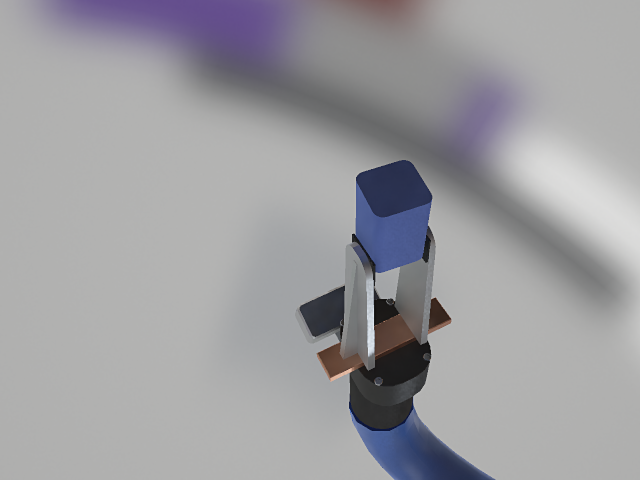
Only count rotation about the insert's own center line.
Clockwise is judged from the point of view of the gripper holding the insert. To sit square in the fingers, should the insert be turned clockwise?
yes
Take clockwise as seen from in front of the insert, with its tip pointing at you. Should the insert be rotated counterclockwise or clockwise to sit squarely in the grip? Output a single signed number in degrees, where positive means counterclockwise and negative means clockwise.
+6.3
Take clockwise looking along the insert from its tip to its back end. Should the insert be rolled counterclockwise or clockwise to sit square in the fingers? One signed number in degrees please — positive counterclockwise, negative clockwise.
+6.3
